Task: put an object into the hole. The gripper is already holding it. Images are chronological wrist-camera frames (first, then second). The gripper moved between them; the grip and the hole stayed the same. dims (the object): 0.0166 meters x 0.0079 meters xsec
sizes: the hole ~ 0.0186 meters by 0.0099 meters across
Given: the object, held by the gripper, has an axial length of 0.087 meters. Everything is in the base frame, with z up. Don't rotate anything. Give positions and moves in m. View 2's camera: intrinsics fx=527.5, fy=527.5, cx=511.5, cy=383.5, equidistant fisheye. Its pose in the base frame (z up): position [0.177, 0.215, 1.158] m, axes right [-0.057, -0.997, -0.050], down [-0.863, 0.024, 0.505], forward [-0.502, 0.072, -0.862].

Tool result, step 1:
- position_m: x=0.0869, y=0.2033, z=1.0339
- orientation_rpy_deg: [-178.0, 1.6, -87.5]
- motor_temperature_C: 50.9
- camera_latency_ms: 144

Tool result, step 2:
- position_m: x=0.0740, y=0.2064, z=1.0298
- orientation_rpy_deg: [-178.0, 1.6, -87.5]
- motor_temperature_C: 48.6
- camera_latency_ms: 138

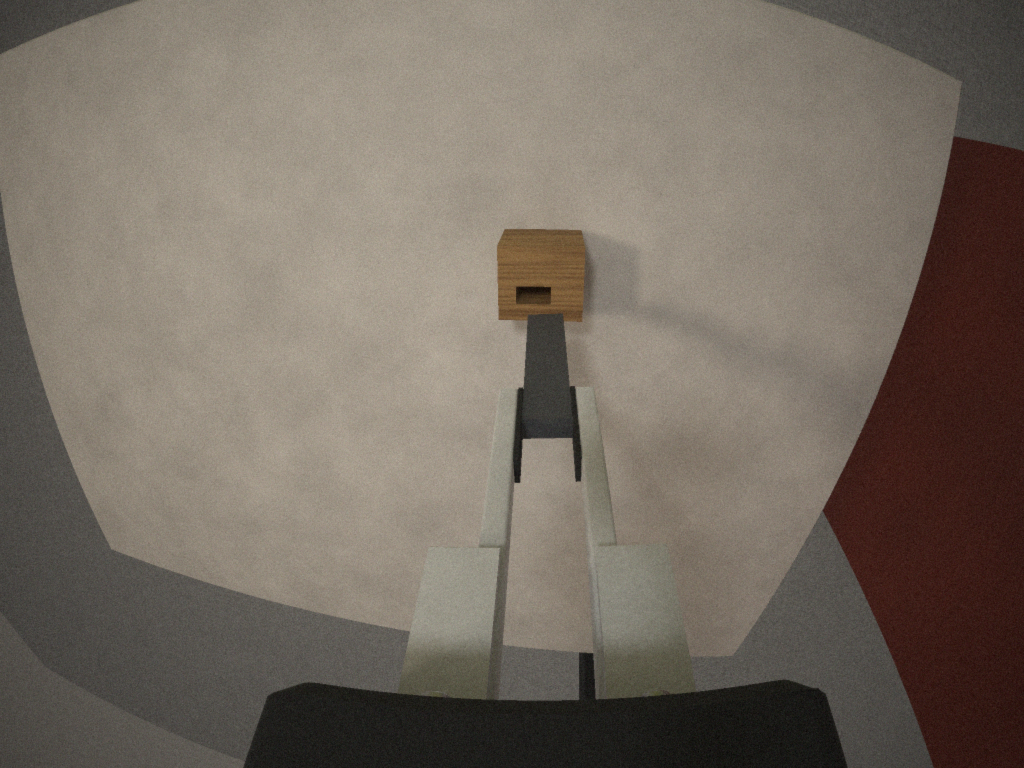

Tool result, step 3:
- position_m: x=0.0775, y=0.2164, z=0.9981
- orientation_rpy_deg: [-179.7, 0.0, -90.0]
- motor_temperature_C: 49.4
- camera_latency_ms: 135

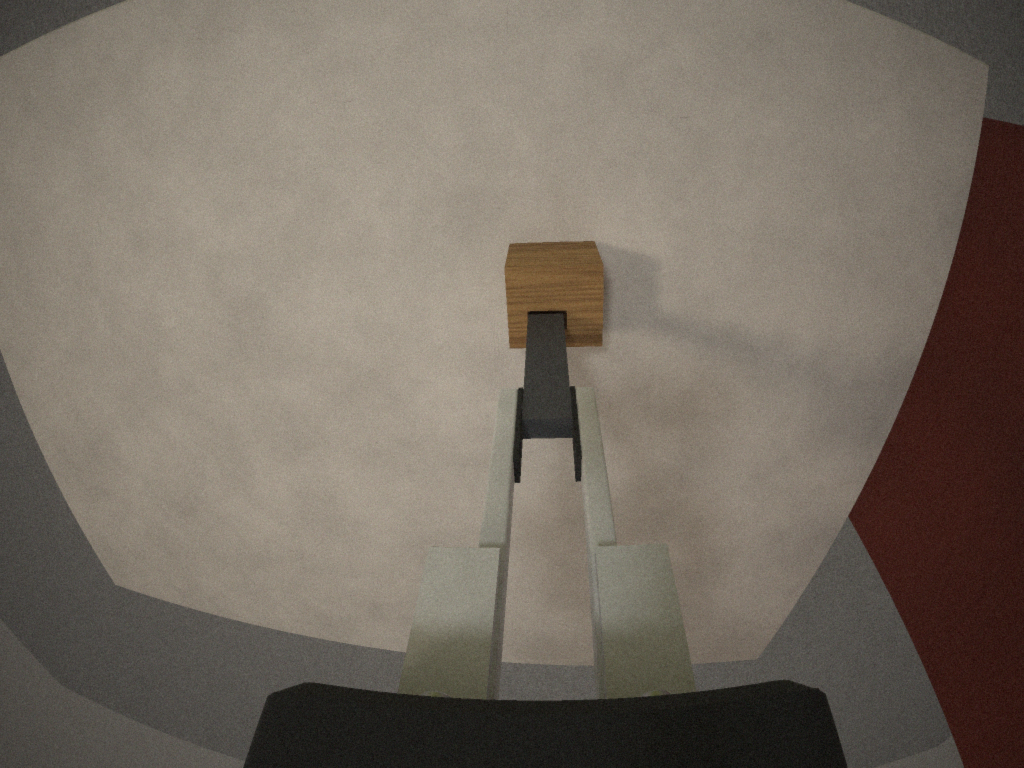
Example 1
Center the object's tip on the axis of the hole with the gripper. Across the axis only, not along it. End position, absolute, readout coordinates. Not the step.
x=0.0775, y=0.2156, z=0.9981
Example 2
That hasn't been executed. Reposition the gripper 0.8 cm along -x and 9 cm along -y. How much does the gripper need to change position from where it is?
x=-0.0080, y=-0.0900, z=0.0000
